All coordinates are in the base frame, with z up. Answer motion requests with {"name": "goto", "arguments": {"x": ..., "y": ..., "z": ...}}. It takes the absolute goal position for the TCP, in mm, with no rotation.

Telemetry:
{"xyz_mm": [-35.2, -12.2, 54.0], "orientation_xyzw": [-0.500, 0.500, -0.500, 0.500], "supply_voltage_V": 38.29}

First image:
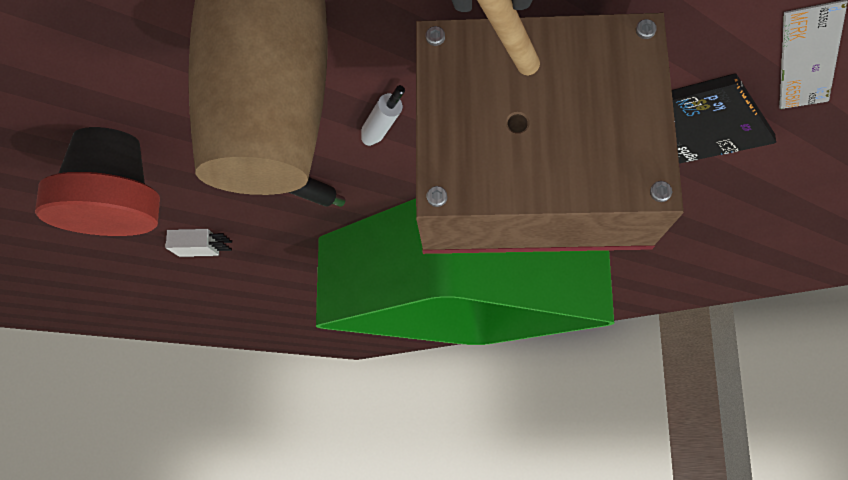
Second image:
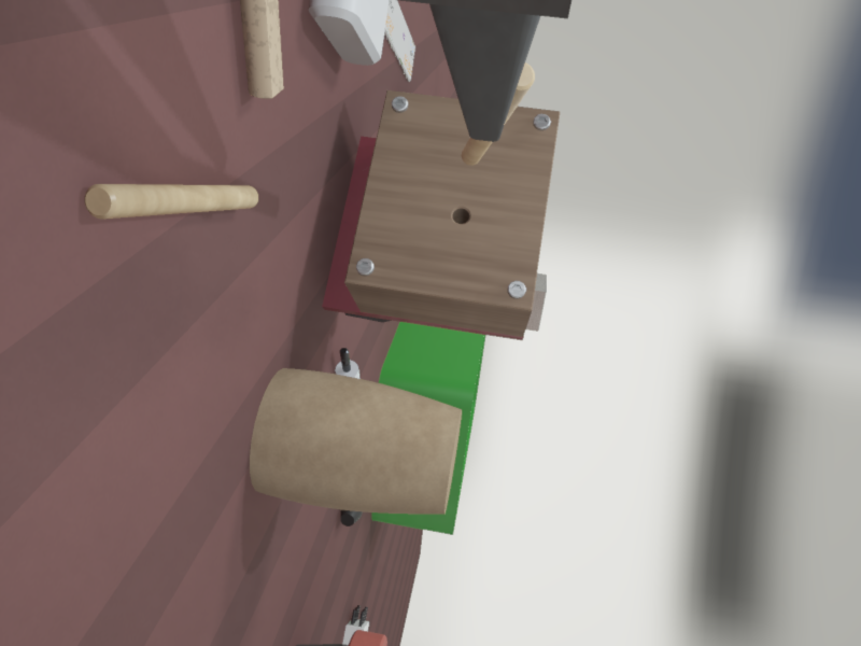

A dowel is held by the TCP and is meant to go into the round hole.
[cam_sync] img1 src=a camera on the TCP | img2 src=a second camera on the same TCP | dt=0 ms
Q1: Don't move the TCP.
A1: {"name": "goto", "arguments": {"x": -35.2, "y": -12.2, "z": 54.0}}
